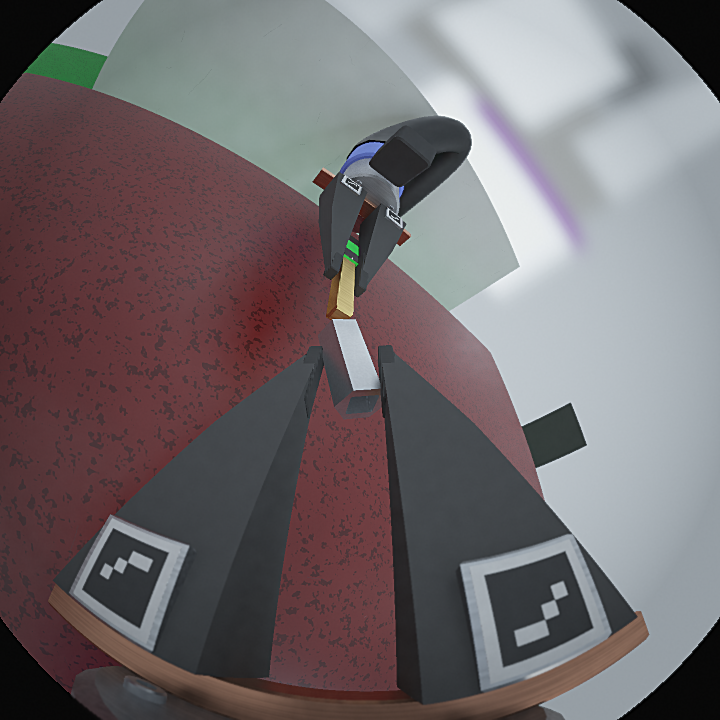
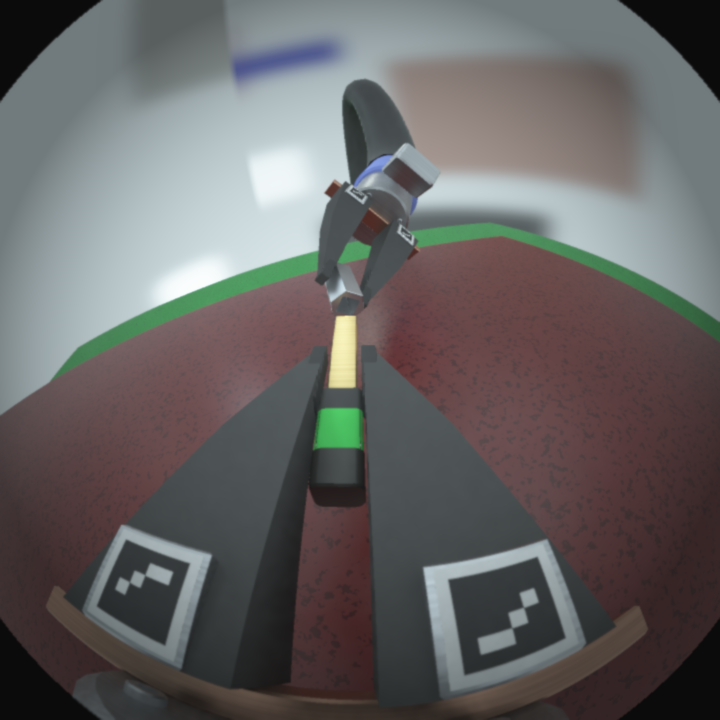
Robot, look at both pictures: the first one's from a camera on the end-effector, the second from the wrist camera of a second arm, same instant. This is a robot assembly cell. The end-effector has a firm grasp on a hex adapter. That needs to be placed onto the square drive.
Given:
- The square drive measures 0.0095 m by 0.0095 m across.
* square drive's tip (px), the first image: [339, 317]
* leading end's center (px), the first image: [340, 334]
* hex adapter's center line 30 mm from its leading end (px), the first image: [358, 391]
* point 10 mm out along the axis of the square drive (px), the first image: [337, 331]
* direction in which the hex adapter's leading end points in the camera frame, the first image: [-0.25, -0.72, 0.65]
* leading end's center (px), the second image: [347, 306]
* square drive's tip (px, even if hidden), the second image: [346, 323]
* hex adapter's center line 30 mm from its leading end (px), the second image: [338, 279]
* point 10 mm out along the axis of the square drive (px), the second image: [347, 314]
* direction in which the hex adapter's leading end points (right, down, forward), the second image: [0.22, 0.69, -0.68]
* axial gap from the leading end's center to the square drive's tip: 14.3 mm
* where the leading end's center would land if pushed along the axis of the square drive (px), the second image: [346, 319]
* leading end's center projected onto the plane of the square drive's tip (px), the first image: [342, 313]
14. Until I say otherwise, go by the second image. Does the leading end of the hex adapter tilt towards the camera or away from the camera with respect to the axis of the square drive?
away
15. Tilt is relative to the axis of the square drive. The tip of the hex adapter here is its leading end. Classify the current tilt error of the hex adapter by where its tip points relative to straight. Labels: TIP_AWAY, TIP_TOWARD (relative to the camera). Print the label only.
TIP_AWAY
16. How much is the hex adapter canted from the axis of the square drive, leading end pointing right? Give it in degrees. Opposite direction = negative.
13
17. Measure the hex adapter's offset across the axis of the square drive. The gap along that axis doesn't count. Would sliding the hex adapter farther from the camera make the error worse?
No
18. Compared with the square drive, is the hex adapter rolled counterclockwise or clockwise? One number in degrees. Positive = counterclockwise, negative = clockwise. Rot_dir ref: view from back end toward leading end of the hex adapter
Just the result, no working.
25
